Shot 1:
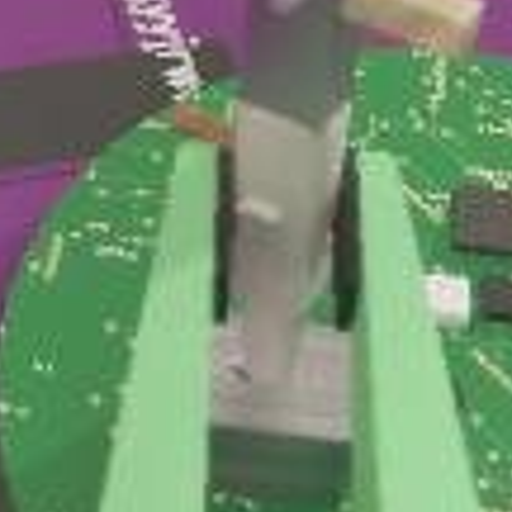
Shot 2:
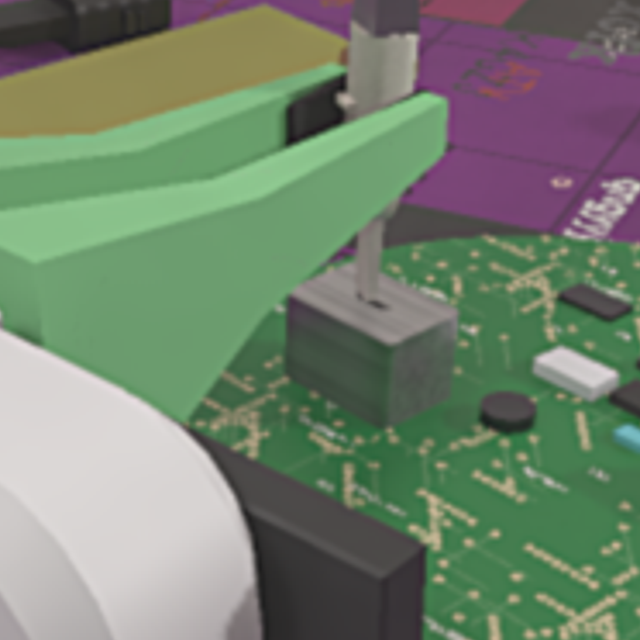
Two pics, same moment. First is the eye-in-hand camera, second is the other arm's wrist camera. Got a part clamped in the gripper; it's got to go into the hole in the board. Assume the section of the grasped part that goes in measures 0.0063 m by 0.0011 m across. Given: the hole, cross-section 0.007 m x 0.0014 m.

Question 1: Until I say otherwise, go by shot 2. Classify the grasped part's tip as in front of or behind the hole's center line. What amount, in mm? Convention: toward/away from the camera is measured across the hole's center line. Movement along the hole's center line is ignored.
1.3 mm in front
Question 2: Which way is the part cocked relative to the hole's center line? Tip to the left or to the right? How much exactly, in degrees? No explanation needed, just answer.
1° left
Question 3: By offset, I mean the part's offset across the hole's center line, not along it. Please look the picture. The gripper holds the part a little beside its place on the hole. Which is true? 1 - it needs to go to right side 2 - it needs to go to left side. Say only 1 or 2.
1
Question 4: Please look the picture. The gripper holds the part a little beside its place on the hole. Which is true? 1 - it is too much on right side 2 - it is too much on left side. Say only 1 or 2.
2
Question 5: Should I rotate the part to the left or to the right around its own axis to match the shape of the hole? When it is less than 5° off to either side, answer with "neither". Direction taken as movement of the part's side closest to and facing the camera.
Right
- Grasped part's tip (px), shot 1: (262, 377)
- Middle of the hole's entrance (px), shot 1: (262, 373)
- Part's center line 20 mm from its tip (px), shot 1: (278, 238)
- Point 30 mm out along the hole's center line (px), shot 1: (290, 160)
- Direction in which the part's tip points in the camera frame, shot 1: [-0.09, 0.70, 0.71]
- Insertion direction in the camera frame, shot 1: [-0.09, 0.68, 0.73]
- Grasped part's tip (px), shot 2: (363, 294)
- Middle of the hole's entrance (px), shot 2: (371, 301)
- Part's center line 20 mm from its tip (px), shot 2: (374, 152)
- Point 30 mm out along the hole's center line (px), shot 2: (387, 87)
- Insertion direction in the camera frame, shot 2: [0.02, 0.82, 0.58]
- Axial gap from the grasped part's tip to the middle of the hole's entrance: 1.6 mm
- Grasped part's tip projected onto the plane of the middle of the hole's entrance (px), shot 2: (362, 305)
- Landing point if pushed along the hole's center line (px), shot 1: (260, 387)
